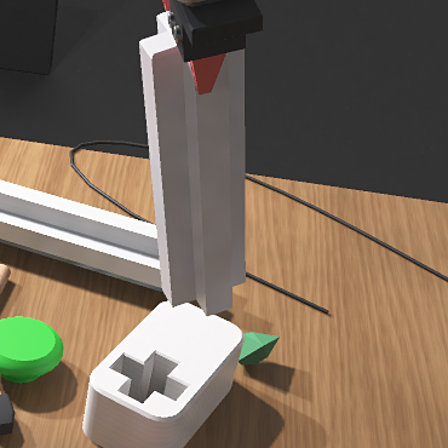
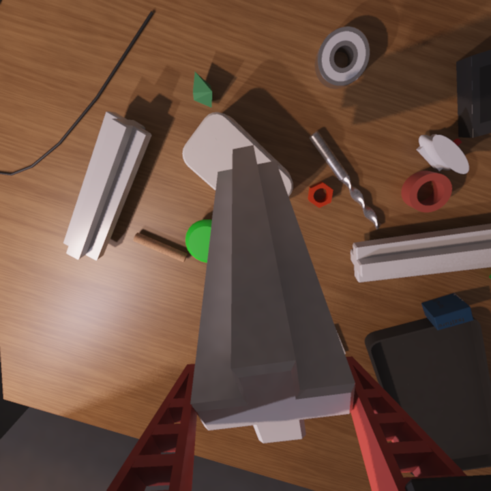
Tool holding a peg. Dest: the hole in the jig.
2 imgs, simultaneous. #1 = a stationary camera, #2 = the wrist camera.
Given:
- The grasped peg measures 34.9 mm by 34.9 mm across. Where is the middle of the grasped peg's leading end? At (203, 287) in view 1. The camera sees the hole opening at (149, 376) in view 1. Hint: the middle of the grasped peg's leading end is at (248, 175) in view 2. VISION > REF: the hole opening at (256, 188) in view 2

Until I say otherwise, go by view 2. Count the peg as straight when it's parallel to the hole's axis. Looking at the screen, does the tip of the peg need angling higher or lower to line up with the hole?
Lower

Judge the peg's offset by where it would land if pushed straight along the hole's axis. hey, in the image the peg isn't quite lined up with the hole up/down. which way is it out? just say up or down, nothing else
up

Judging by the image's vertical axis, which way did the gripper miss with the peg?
Up

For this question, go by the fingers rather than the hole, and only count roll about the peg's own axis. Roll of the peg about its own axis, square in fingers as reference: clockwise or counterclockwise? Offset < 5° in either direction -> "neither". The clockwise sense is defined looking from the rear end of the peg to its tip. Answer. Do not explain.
counterclockwise
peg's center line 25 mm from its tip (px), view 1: (201, 248)
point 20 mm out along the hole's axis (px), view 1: (156, 345)
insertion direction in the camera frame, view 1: [-0.06, 0.75, 0.66]
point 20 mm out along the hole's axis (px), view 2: (254, 193)
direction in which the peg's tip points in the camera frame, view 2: [-0.04, -0.59, 0.81]
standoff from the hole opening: 51.9 mm
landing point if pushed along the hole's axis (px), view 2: (253, 165)
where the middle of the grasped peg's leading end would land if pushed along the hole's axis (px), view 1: (183, 372)
